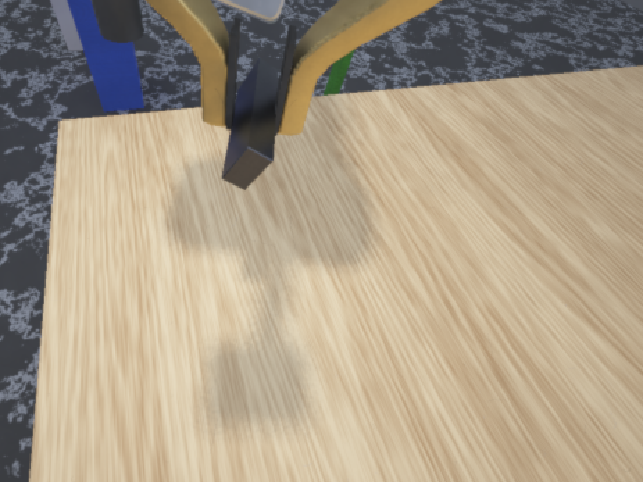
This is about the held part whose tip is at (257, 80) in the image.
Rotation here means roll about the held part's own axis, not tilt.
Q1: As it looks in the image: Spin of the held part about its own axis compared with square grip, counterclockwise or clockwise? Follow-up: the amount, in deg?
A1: 27° clockwise
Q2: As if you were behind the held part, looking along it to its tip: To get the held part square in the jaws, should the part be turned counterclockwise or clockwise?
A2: counterclockwise
